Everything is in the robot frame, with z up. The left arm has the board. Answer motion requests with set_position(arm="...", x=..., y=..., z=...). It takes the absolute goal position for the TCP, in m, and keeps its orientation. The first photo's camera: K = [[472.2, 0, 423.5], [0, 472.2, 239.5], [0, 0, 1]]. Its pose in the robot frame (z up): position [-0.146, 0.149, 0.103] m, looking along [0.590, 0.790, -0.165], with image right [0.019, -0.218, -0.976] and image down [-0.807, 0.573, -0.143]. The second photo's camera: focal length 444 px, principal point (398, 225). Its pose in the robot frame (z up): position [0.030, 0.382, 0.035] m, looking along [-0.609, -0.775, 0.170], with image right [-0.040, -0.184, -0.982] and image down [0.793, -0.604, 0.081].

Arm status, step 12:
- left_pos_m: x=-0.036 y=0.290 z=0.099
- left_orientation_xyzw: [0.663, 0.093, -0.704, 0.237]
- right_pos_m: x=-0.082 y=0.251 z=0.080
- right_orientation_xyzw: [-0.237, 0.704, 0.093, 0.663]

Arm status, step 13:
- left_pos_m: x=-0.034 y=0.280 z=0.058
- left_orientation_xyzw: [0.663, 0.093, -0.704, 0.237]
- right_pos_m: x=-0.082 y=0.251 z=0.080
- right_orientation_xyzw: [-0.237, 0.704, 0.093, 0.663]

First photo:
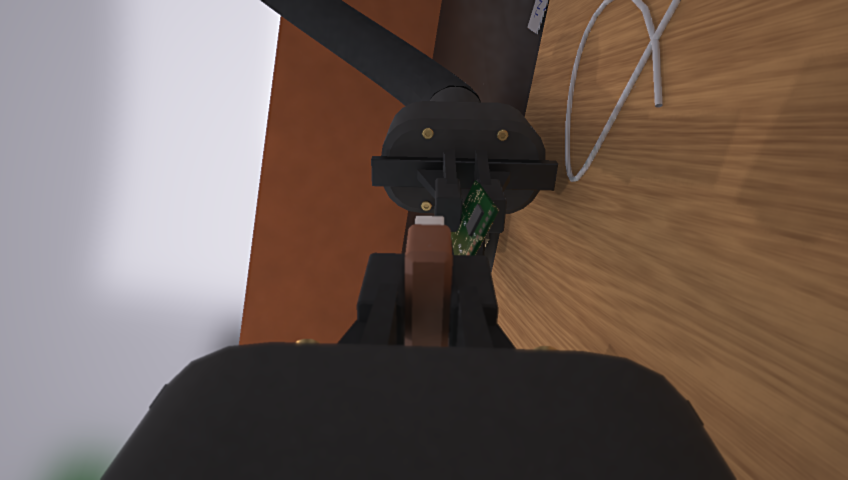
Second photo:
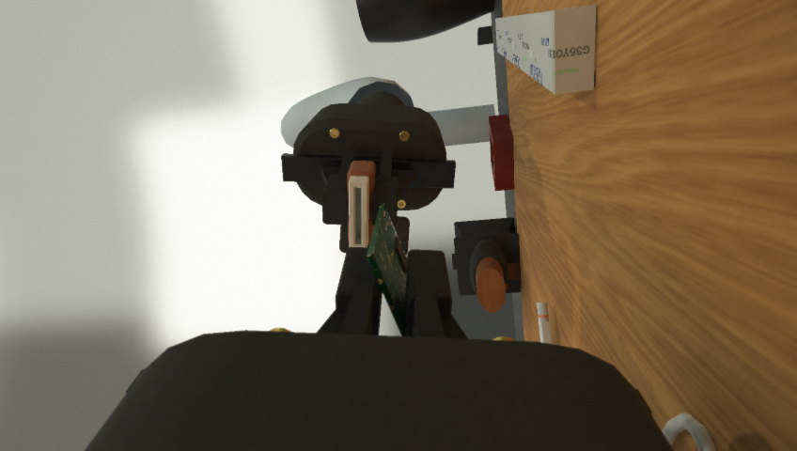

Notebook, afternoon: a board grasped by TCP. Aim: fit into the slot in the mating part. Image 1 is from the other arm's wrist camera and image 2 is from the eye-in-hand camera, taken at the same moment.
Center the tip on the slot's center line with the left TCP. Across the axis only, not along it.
set_position(arm="left", x=-0.034, y=0.283, z=0.072)
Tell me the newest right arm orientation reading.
[-0.237, 0.704, 0.093, 0.663]
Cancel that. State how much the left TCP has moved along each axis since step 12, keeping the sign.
x=0.002 y=-0.010 z=-0.041
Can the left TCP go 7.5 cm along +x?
set_position(arm="left", x=0.041, y=0.280, z=0.058)
